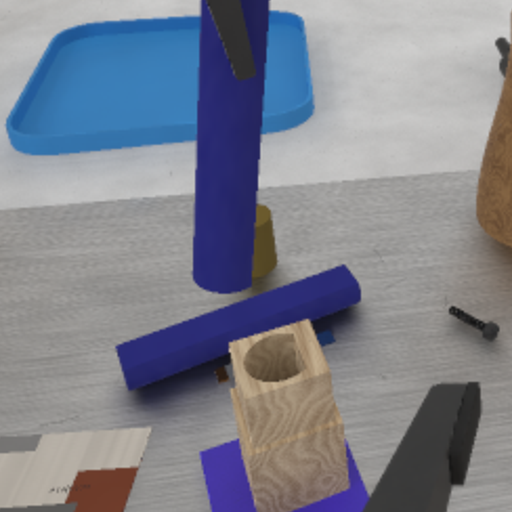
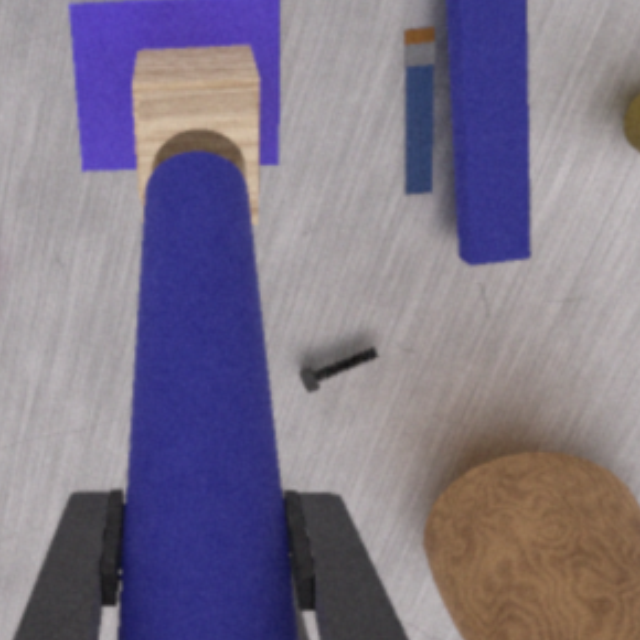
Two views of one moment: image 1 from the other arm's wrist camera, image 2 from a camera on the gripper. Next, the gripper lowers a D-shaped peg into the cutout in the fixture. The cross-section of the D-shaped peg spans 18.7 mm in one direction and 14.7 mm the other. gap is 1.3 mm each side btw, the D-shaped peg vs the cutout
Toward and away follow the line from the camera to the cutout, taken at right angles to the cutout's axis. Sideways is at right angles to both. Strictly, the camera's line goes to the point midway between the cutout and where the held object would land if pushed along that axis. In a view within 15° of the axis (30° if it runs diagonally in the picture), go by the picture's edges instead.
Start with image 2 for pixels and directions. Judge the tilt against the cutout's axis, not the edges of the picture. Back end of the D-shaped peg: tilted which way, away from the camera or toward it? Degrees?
Away from the camera, 10°
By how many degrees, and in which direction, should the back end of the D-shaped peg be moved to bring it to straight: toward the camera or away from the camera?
10°, toward the camera
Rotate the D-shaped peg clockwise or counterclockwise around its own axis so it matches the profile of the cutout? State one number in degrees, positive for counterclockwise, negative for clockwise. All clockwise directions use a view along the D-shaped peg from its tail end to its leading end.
0
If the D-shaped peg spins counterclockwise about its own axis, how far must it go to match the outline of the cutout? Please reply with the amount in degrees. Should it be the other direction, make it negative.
0
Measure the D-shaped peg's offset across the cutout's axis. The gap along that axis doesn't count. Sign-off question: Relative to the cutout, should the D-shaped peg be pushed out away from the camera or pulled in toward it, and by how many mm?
Out away from the camera, 11.3 mm
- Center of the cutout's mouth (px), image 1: x=278, y=356
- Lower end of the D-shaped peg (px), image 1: x=226, y=274
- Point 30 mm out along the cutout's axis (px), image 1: x=268, y=282
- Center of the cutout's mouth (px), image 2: x=198, y=173
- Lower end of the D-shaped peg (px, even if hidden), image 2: x=196, y=194
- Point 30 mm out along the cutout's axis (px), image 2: x=201, y=232
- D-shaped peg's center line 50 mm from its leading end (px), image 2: x=201, y=394
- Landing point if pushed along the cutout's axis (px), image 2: x=193, y=126
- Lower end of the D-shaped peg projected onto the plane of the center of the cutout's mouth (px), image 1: x=242, y=369
